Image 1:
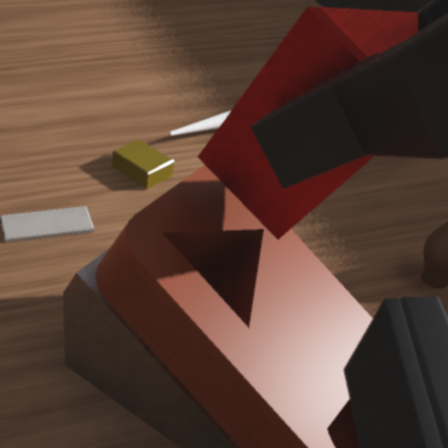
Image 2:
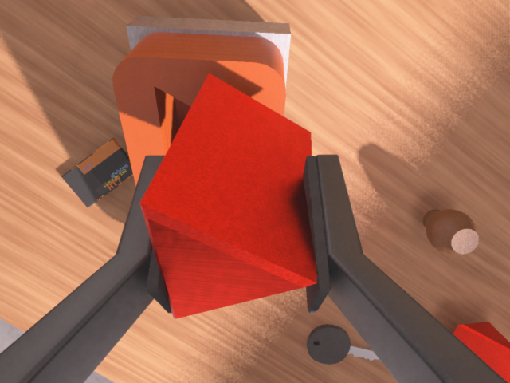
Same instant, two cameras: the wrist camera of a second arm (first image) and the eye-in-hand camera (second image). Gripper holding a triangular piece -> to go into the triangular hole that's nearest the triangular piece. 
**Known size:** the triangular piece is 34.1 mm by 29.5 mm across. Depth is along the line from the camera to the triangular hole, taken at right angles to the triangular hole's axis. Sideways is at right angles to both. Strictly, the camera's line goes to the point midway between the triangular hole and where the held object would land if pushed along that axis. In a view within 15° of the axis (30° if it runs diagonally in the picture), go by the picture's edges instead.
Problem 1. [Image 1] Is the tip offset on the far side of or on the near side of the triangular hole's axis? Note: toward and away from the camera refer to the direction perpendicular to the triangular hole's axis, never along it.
Far side
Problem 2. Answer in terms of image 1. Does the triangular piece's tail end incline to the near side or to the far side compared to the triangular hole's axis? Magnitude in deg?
4 degrees to the near side
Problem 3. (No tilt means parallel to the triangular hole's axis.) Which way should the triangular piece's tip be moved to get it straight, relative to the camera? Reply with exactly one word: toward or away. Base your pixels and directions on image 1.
toward
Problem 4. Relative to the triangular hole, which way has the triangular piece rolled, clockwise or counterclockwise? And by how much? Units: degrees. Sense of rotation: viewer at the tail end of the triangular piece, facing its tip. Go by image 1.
3 degrees counterclockwise
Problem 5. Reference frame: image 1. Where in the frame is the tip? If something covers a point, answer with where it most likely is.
(253, 184)
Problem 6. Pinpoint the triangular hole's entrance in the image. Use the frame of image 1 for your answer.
(226, 262)
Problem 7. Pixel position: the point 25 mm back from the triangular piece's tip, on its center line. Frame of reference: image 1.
(302, 131)
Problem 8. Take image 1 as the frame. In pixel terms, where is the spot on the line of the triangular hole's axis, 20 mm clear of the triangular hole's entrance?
(264, 226)
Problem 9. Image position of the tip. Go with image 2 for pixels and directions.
(246, 127)
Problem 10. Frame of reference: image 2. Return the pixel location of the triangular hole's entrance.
(192, 139)
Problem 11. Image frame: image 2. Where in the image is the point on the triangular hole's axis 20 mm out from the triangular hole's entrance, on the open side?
(181, 173)
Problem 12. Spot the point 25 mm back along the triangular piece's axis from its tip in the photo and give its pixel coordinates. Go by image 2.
(234, 176)
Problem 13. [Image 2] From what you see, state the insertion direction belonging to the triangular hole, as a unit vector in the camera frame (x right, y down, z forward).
[0.03, -0.64, 0.77]
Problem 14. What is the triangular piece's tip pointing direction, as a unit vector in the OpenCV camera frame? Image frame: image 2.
[0.10, -0.64, 0.76]
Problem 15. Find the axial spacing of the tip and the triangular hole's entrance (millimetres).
11
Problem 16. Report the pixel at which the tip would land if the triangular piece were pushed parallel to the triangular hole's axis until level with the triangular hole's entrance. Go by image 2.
(248, 110)
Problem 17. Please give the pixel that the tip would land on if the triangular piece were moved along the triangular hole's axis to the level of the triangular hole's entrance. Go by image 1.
(234, 204)
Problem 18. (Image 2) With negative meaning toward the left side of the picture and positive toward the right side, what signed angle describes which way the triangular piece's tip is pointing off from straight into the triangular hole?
+4°
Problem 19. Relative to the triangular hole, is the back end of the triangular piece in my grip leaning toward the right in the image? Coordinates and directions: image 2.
No
